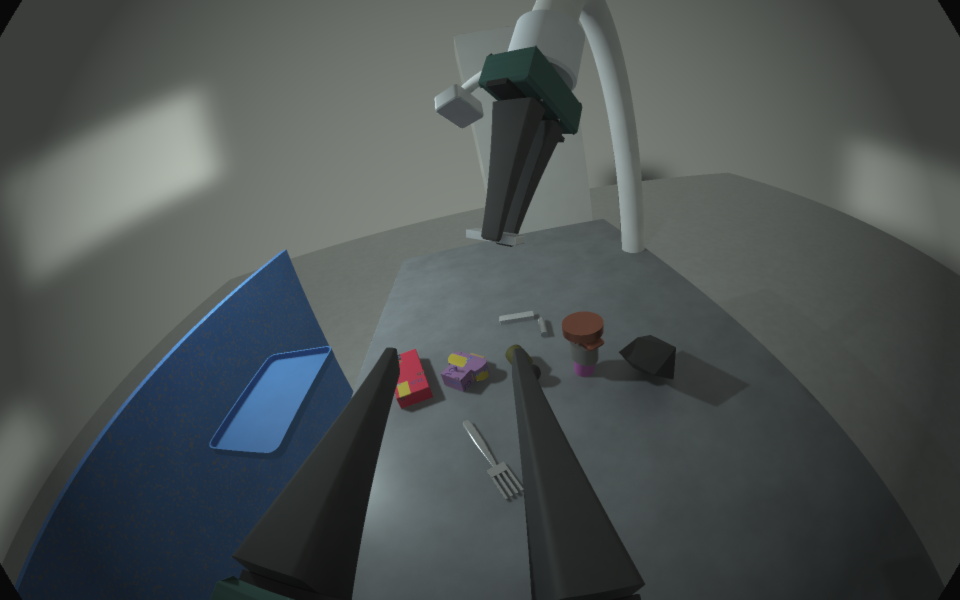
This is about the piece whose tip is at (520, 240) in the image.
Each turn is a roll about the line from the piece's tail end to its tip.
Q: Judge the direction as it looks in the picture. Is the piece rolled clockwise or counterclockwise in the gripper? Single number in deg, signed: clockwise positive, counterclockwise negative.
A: -20

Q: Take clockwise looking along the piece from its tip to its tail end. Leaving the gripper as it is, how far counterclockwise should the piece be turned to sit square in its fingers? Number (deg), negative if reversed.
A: -20

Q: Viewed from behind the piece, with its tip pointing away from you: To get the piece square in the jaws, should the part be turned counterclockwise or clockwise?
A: counterclockwise
